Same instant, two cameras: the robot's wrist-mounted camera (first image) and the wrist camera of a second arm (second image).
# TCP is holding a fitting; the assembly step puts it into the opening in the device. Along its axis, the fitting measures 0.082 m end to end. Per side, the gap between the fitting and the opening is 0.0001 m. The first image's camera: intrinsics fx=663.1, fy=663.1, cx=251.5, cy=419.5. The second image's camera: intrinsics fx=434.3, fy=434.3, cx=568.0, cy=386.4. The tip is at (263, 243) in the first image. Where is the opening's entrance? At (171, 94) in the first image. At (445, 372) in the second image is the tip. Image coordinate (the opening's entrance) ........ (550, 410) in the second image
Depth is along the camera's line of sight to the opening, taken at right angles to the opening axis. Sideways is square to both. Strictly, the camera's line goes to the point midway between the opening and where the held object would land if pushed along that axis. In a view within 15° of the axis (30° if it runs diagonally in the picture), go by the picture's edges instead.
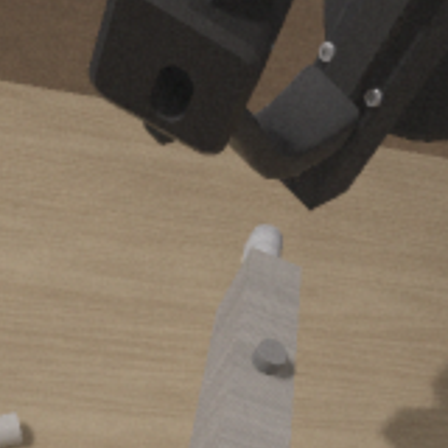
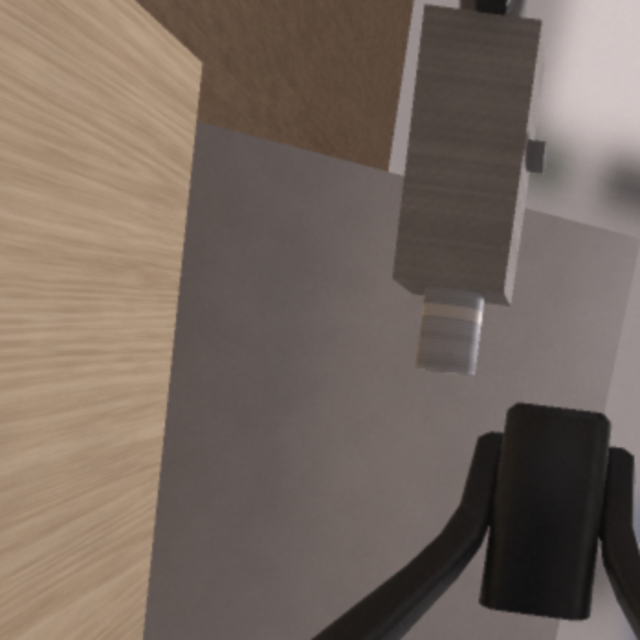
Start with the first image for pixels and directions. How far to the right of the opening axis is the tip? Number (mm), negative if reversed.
26.9
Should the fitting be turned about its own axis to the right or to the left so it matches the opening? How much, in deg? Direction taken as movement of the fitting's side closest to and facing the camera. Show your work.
Across its tip, its midline runs from (249, 237) to (277, 248)
Matched to the opening, that would run from (250, 236) to (277, 249)
So it's rolled about 2° to the left
=> 2° right
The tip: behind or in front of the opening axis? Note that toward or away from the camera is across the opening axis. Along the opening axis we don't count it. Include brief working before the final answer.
The first image: tip at (263, 243), opening at (171, 94)
The second image: tip at (445, 372), opening at (550, 410)
Let g be the gap along the axis, d the offset away from the first image's camera, and s the offset to the right in the first image
s ≈ 26.9 mm
In the first image it looks 12.3 mm out along the axis: 0.51 g + 0.84 d - 0.17 s = 12.3
In the second image it looks 4.3 mm out along the axis: 1.0 g + 0.09 s = 4.3
Solving: g = 1.9 mm, d = 18.9 mm
=> behind
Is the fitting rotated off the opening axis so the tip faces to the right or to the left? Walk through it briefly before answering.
Tip at (263, 243)
30 mm back along its center line: (248, 351)
If it were straight, that would be at (232, 343)
The difference has a component of 18.7 px to the right
At about 5.55 px/mm, that's 18.7 / 5.55 = 3.4 mm
Its back end leans asin(3.4 / 30) = 7° that way, so its tip points to the left
=> left
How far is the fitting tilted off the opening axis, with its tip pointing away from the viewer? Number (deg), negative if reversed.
-1
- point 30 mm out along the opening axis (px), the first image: (117, 186)
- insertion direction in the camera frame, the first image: [0.20, -0.76, 0.62]
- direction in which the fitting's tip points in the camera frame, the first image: [0.10, -0.81, 0.58]
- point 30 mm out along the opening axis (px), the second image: (566, 289)
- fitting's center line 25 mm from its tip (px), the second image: (463, 230)
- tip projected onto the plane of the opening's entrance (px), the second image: (443, 382)
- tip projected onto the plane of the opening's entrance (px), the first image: (265, 237)
